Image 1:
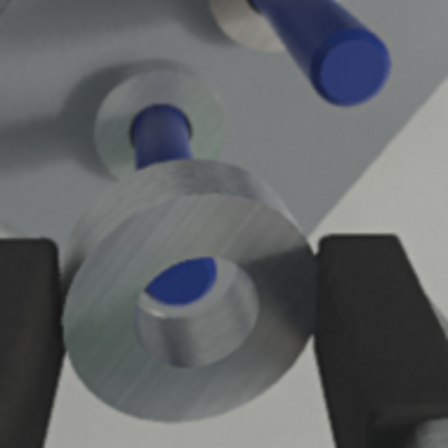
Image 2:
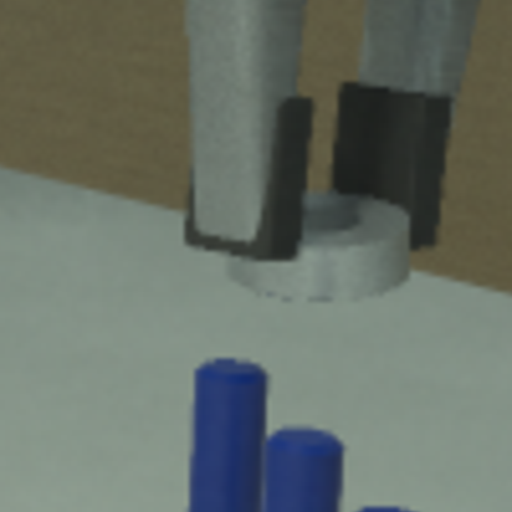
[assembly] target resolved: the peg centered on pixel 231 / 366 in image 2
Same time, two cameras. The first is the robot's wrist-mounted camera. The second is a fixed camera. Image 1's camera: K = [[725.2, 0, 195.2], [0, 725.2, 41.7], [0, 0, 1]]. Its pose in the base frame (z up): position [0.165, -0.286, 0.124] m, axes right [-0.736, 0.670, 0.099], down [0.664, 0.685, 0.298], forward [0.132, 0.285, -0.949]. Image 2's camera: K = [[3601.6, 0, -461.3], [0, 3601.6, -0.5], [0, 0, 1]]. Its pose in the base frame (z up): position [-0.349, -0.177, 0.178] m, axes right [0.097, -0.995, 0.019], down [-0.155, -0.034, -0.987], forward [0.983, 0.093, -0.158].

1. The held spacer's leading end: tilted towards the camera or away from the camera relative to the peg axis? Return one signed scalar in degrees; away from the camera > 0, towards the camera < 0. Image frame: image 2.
6
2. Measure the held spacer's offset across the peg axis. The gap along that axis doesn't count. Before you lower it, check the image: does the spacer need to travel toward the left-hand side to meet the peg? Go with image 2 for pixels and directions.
Yes
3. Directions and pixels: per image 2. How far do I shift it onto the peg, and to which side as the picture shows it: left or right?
12 mm to the left
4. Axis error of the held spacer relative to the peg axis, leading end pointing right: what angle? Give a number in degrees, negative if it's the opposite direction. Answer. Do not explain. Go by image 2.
3
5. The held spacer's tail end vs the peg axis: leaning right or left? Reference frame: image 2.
left
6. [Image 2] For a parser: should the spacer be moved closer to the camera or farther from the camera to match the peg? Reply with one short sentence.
It should be moved farther from the camera.
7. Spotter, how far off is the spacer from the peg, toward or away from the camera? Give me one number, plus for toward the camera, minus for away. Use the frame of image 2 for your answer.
+8 mm
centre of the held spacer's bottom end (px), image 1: (181, 267)
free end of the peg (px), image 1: (179, 279)
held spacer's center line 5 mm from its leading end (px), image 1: (190, 294)
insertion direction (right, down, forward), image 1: [-0.10, -0.30, 0.95]
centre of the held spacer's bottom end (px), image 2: (317, 271)
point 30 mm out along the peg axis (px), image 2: (241, 177)
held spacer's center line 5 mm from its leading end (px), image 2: (317, 240)
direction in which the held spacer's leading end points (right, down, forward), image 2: [0.06, 0.97, 0.24]
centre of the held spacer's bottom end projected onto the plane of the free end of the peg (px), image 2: (311, 384)
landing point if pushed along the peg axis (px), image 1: (171, 191)
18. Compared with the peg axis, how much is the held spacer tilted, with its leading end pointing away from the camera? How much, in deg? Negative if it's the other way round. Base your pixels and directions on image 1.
0
